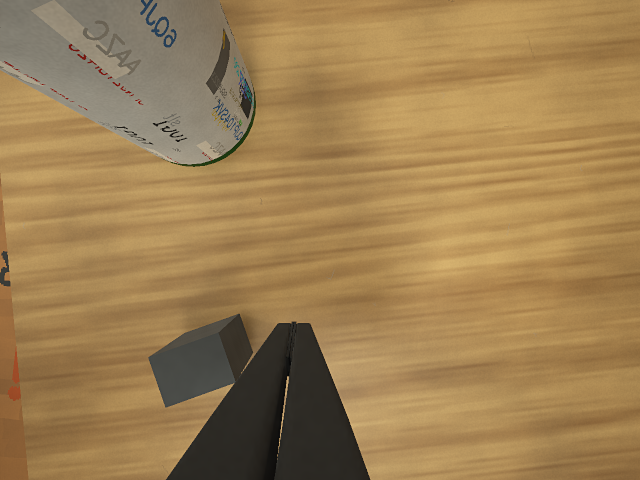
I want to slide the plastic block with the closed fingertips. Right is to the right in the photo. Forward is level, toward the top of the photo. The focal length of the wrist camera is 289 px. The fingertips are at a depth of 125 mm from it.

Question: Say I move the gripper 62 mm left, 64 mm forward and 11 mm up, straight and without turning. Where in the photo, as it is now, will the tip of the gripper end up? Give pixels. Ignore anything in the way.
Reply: (135, 177)

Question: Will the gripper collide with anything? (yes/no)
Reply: no

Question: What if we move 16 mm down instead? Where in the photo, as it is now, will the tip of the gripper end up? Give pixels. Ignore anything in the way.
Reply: (296, 319)

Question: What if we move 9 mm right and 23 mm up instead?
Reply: (315, 349)

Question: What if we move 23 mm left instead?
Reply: (240, 330)

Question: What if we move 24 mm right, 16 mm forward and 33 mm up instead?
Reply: (359, 309)
